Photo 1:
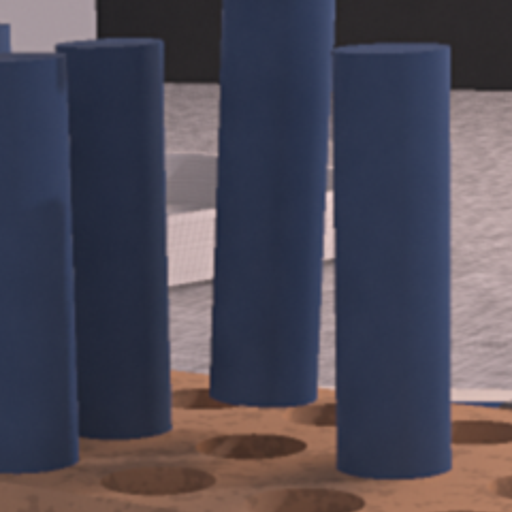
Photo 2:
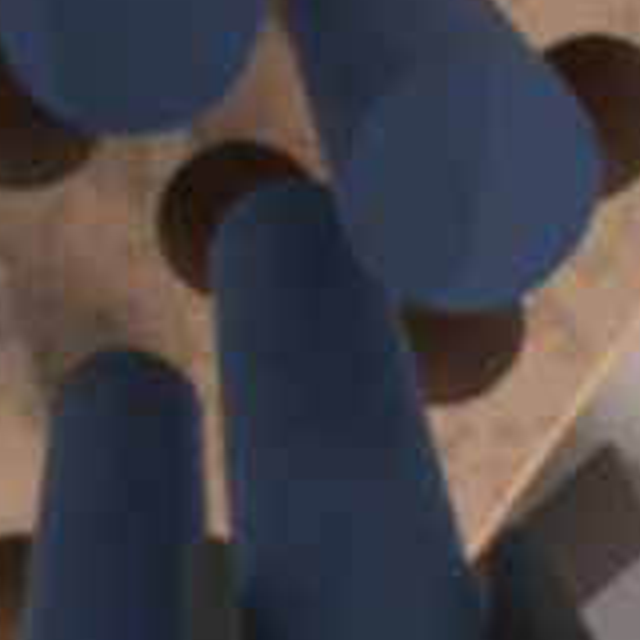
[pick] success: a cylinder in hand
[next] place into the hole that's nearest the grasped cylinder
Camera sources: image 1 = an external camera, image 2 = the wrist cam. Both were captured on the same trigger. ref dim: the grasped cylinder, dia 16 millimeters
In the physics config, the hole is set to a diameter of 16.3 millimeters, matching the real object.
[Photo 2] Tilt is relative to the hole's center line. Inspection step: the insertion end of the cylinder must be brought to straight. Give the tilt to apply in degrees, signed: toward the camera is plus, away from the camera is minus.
-3°
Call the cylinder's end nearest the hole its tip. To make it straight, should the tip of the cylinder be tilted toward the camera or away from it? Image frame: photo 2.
The tip should be tilted 3° away from the camera.
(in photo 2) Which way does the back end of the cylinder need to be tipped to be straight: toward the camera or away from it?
The back end needs to be tipped toward the camera.
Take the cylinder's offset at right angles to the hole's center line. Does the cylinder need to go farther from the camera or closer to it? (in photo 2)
Closer to the camera, by 2 mm.
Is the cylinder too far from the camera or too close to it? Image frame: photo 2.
Too far from the camera, by 2 mm.
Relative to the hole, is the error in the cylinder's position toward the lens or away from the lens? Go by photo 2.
Away from the lens
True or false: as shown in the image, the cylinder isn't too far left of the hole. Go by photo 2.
True
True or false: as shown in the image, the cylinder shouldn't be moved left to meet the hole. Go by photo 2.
False
